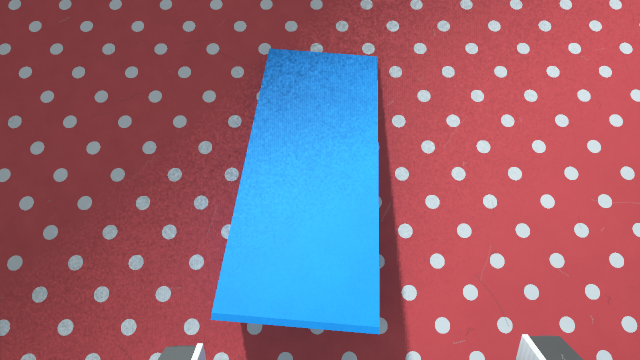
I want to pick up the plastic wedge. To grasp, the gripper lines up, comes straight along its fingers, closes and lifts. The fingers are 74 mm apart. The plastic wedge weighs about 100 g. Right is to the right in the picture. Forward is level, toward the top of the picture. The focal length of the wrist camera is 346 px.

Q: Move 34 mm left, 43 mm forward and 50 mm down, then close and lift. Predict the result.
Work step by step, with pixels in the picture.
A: Open fingertips: (168, 207) and (351, 203)
Their height above the table: 7 mm
Way in: a finger hits the plastic wedge at (360, 249).
Answer: A finger hits the plastic wedge on the way in.

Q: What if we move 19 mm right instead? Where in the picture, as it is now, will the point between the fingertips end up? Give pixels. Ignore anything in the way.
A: (444, 350)

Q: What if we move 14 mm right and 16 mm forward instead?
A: (415, 281)

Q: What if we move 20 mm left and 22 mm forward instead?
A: (281, 255)

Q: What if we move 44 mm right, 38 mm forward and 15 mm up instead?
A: (567, 181)

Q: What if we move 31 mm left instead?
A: (230, 350)
